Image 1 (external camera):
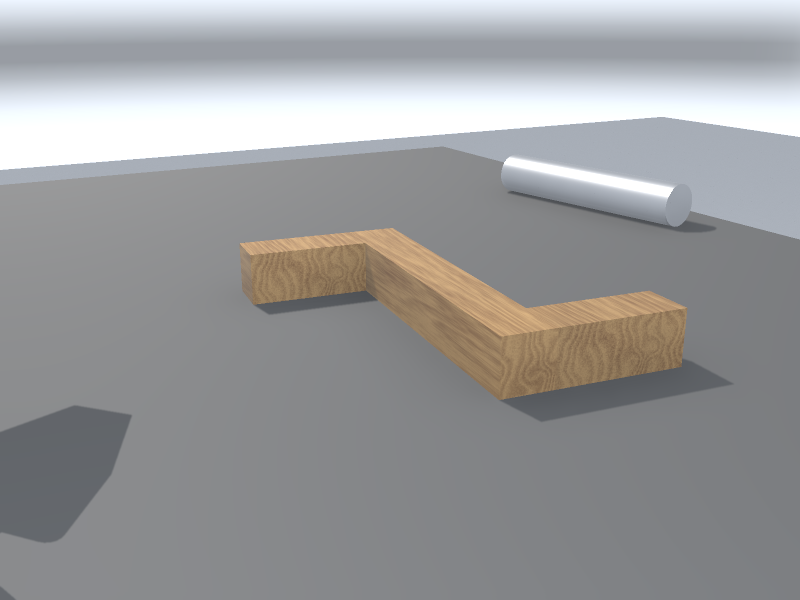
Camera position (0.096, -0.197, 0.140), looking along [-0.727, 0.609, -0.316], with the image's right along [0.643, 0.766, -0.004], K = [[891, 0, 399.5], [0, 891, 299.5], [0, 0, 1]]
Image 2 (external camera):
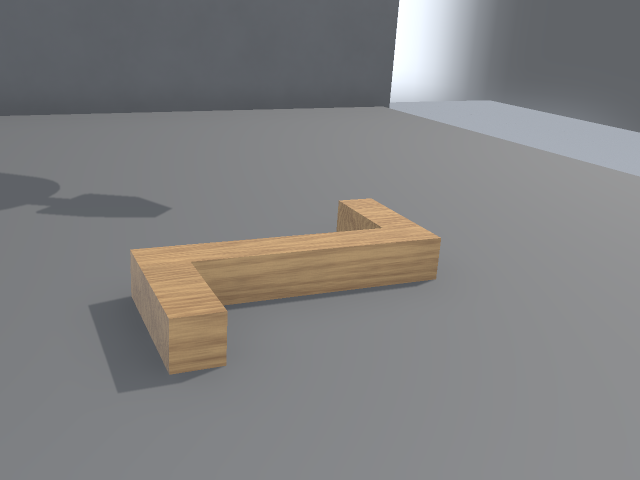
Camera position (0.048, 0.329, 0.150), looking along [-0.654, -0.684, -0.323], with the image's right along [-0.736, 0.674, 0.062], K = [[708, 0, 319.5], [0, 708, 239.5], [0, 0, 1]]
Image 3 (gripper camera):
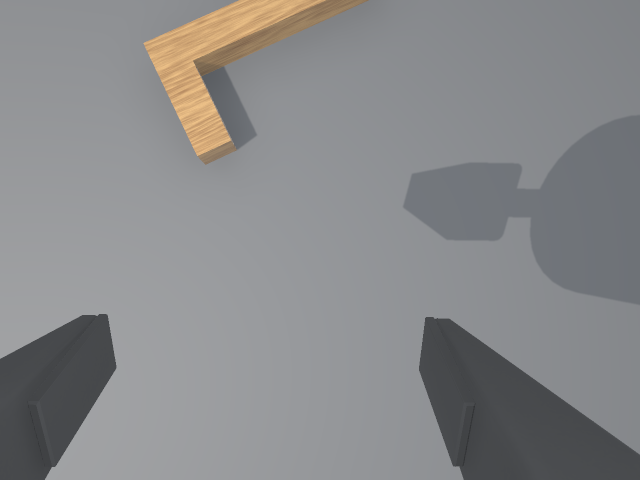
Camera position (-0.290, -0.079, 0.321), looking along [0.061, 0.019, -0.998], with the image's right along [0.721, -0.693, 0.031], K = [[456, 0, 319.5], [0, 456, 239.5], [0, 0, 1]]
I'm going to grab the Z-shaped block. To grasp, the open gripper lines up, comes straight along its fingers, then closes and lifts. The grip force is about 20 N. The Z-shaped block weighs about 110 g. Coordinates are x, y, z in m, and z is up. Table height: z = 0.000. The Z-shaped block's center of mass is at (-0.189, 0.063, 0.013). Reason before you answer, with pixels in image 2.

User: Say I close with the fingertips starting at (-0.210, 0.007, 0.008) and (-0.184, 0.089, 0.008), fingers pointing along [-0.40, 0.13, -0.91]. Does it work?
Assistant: Open fingertips: (261, 237) and (320, 290)
Their height above the table: 0.008 m
Way in: clear.
The fingers overlap it by 0.023 m from their tips.
Width at the pads: 0.023 m
Once gripped, the pads press on it head-on.
Weight: about 110 g
Center of mass: (294, 265)
The pads can hold that.
Answer: Yes.
